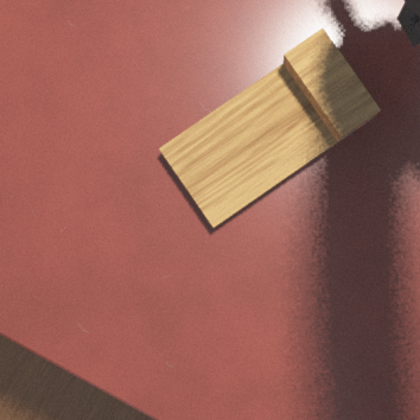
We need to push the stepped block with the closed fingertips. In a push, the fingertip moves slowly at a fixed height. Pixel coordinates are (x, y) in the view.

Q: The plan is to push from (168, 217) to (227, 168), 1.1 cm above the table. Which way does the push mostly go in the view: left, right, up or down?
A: right

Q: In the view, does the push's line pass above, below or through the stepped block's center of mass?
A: Through it

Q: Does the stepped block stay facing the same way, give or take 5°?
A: Yes
